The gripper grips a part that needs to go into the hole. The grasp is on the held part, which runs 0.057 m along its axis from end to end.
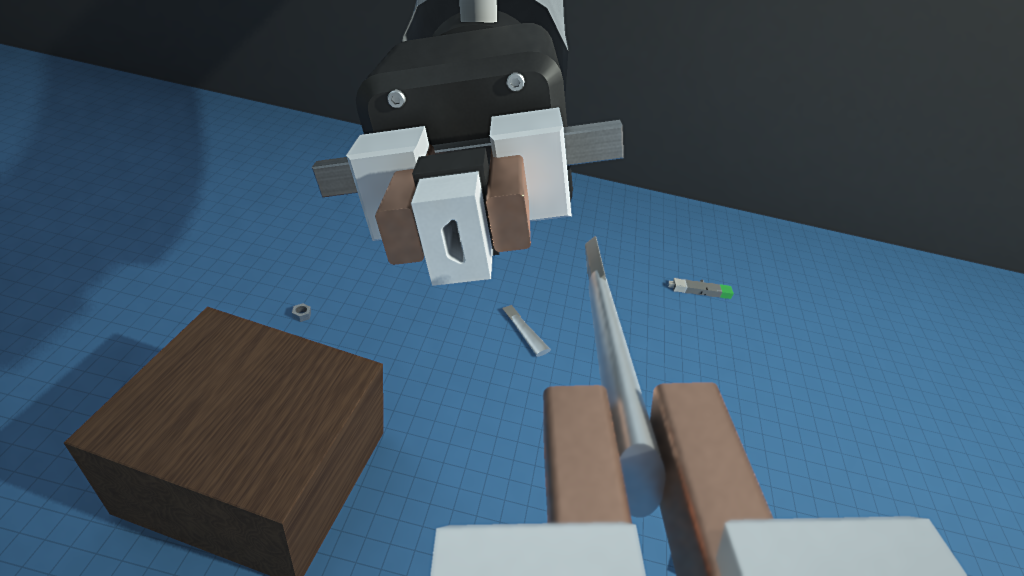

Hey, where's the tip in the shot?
(591, 256)
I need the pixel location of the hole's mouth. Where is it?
(452, 242)
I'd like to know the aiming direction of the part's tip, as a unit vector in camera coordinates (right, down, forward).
[0.01, -0.55, 0.84]
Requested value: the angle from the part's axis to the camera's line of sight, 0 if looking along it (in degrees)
30.9°
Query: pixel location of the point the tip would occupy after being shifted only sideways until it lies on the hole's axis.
(448, 263)
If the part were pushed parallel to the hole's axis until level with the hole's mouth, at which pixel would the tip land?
(587, 235)
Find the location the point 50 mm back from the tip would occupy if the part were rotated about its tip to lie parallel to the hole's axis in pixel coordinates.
(631, 439)
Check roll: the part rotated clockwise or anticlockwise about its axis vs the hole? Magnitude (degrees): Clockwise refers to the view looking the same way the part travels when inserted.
anticlockwise, 0.1°
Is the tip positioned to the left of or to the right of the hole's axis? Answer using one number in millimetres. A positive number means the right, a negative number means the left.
30.0
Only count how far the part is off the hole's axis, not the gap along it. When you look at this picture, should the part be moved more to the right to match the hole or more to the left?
left
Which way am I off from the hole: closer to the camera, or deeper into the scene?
Closer to the camera.
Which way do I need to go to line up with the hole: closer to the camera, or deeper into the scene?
Deeper into the scene.
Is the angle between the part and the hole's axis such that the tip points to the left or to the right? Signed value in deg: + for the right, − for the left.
0.2
